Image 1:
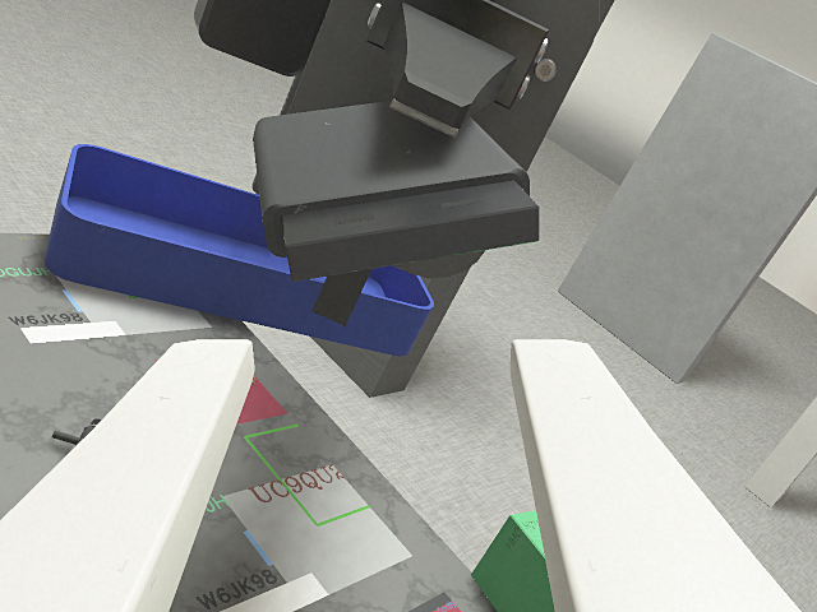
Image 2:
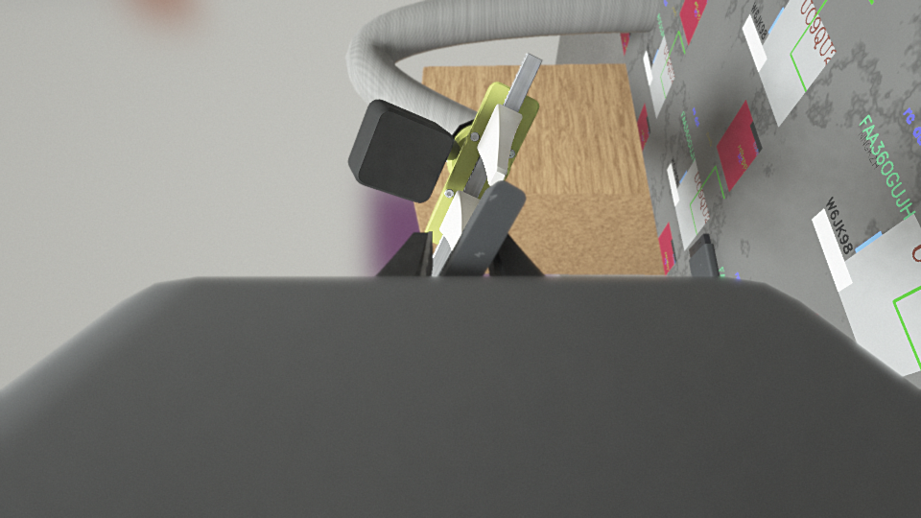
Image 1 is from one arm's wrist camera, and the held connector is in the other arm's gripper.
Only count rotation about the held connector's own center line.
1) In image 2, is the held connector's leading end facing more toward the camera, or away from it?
away

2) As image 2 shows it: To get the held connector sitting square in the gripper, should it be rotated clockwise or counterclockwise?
counterclockwise

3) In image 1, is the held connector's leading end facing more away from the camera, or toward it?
toward

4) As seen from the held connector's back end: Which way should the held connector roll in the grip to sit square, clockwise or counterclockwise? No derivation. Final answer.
counterclockwise

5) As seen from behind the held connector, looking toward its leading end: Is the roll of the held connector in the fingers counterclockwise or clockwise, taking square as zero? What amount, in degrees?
29.3 deg clockwise

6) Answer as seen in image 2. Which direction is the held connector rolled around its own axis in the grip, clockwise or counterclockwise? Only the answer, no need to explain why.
clockwise
